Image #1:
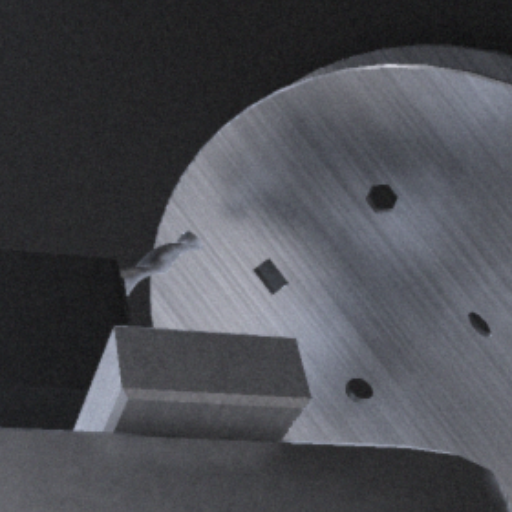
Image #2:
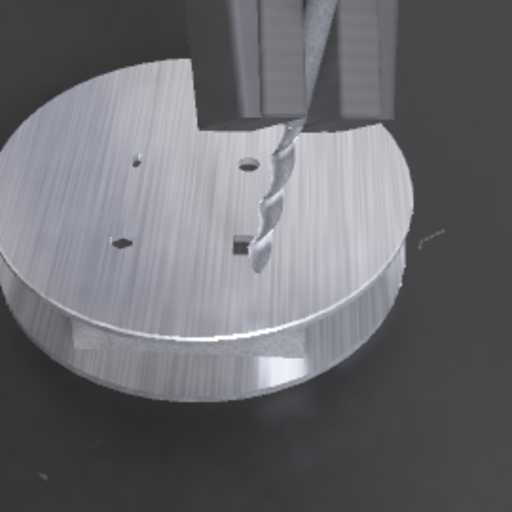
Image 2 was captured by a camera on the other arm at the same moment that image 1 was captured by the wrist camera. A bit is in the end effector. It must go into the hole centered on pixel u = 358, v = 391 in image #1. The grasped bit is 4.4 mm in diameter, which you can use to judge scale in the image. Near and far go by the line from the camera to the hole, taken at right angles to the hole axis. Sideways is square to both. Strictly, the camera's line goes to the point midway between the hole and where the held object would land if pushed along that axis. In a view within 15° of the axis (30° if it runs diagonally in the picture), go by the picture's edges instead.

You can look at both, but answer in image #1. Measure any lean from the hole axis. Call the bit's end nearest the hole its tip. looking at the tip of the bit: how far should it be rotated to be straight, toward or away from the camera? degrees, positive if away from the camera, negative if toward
+8°
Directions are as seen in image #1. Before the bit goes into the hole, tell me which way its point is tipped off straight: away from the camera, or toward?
Toward
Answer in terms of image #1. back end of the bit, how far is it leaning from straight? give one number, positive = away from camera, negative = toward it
+8°
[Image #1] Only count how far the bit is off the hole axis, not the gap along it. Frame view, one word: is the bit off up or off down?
up
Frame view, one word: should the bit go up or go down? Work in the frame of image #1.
down
